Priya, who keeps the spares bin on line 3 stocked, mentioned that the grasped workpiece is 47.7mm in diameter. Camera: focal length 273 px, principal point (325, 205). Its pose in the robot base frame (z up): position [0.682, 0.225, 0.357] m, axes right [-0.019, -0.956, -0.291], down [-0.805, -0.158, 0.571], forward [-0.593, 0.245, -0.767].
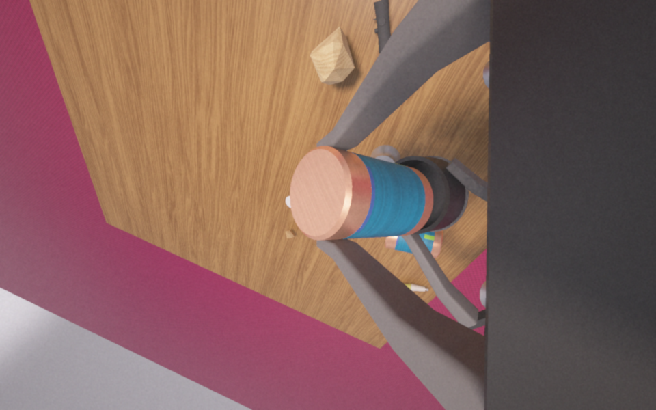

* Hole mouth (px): (410, 195)
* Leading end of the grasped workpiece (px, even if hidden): (401, 201)
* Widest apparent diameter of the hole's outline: 71 px
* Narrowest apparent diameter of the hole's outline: 63 px
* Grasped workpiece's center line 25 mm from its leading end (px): (379, 199)
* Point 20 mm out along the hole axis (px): (395, 196)
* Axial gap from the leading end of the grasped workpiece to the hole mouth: 21.9 mm
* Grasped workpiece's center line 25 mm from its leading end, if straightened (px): (379, 203)
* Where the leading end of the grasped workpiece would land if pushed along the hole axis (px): (418, 199)
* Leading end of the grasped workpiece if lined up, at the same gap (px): (393, 196)
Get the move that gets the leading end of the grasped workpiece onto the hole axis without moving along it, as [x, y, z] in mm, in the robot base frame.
[0.1, 5.8, -4.2]
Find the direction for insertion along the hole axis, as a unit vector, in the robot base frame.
[-0.35, -0.55, -0.76]
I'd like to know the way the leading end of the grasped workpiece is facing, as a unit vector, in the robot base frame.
[-0.44, -0.56, -0.70]
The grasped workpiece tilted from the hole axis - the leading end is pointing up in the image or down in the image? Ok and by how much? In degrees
6° down
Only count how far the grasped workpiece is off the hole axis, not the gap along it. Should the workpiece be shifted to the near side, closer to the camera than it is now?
No
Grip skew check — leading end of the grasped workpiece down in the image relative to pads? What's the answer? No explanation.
Yes
